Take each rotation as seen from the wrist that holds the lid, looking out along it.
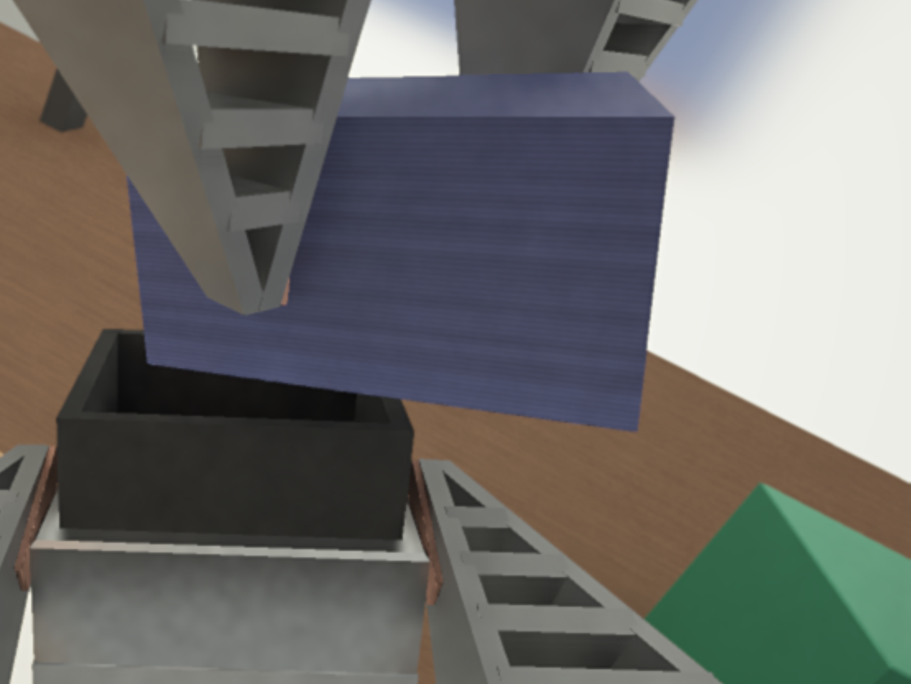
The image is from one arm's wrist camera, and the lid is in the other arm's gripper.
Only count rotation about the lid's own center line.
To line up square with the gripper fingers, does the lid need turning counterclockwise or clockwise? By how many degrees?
Clockwise, 27°
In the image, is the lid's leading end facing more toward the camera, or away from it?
Away
